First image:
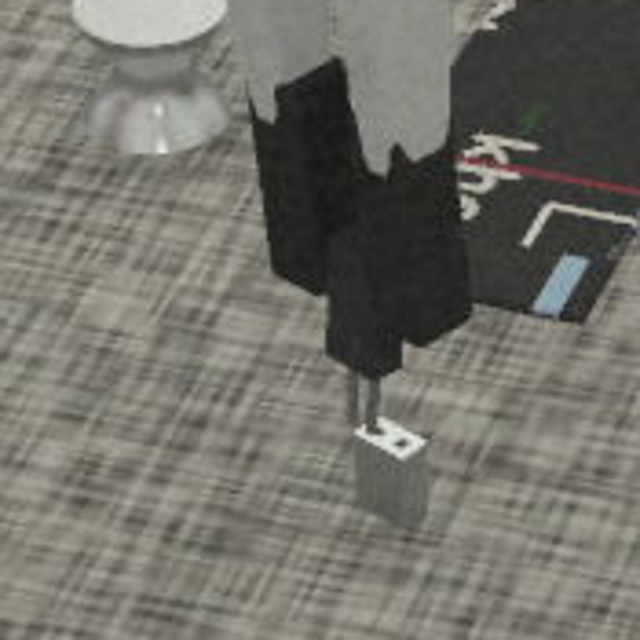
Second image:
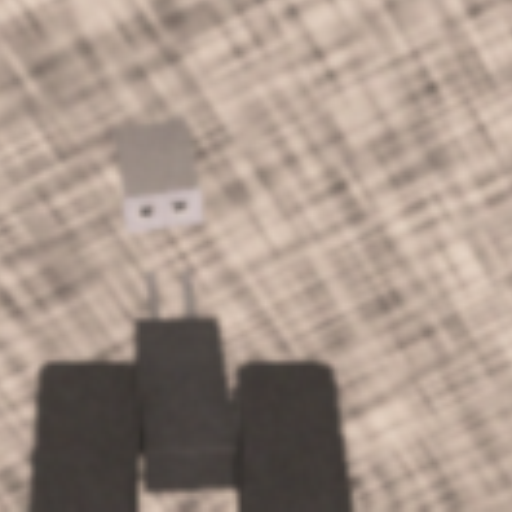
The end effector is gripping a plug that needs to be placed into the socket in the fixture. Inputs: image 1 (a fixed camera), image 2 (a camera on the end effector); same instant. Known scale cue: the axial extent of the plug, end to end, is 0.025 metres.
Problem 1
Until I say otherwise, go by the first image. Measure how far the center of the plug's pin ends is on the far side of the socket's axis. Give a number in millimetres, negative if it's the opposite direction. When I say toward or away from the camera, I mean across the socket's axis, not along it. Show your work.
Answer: The first image: tip at [361, 427], socket at [390, 437]
The second image: tip at [168, 275], socket at [163, 210]
Let g be the gap along the axis, d the offset away from the first image's camera, and s the offset to the right in the first image
s ≈ -3.3 mm
In the first image it looks 1.2 mm out along the axis: 0.79 g + 0.61 d = 1.2
In the second image it looks 6.0 mm out along the axis: 0.67 g - 0.57 d - 0.47 s = 6.0
Solving: g = 4.0 mm, d = -3.2 mm
=> -3.2
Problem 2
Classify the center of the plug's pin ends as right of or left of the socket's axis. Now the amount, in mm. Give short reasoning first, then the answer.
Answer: Tip at [361, 427], socket at [390, 437]
Gap along the axis ≈ 4.0 mm
Pushed straight in, it lands at [362, 454]
Its miss has a component of 27.9 px left
Scale that way ≈ 8.58 px/mm
Offset = 27.9 / 8.58 = 3.3 mm
=> 3.3 mm left
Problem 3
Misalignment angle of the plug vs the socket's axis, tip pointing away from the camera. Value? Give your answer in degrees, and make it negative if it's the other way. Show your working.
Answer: Tip at [361, 427]
10 mm back along its center line: [363, 353]
If it were straight, that would be at [359, 357]
The difference has a component of 5.2 px away from the camera
At about 5.21 px/mm, that's 5.2 / 5.21 = 1.0 mm
Its rear end leans asin(1.0 / 10) = 6° that way, so its tip points towards the camera
=> -6
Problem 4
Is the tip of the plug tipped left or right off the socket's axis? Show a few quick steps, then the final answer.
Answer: Tip at [361, 427]
10 mm back along its center line: [363, 353]
If it were straight, that would be at [359, 357]
The difference has a component of 4.5 px right
At about 8.7 px/mm, that's 4.5 / 8.7 = 0.5 mm
Its rear end leans asin(0.5 / 10) = 3° that way, so its tip points left
=> left
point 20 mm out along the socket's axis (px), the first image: [385, 298]
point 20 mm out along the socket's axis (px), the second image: [188, 370]
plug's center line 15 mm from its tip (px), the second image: [181, 385]
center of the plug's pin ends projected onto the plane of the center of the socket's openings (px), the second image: [163, 246]
